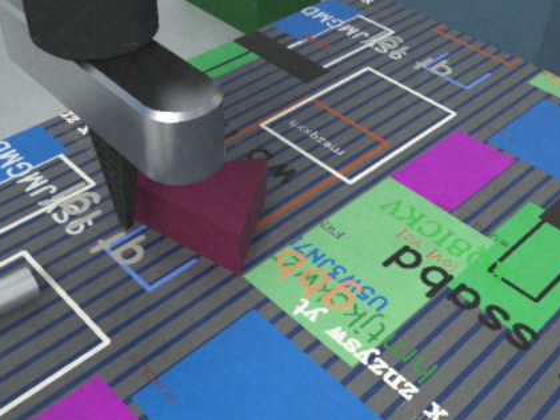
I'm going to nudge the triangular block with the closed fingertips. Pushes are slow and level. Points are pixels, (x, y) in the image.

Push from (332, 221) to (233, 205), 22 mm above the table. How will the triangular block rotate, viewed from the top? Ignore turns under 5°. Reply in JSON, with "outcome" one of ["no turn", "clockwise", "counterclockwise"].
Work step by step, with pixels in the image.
In the image, it goes mostly left.
The center of mass is at (206, 206). Projected to the push's height, it's at (206, 200).
The push's line passes through the center of mass.
Pushing left, through the center of mass, slides it with almost no turn.
Answer: {"outcome": "no turn"}
